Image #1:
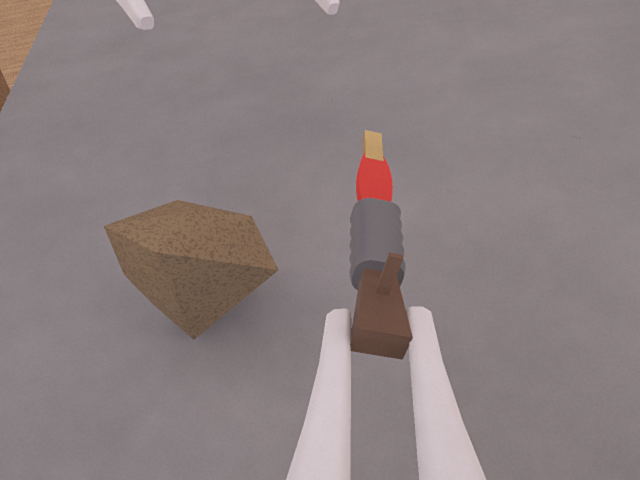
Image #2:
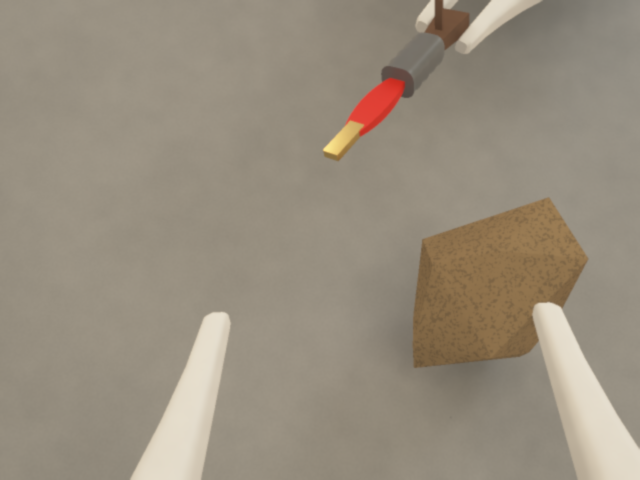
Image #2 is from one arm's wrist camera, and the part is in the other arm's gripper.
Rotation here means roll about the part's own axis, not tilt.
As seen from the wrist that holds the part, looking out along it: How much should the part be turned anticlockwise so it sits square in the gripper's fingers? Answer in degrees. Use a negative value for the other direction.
17
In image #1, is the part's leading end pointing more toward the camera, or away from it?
Away
